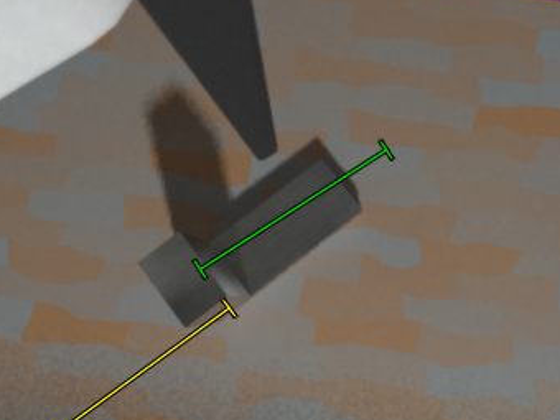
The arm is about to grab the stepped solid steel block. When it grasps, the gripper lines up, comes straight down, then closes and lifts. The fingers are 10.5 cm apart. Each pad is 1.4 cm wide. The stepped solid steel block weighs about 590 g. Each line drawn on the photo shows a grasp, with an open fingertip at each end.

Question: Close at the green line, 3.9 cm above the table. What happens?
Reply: A finger hits the stepped solid steel block on the way in.
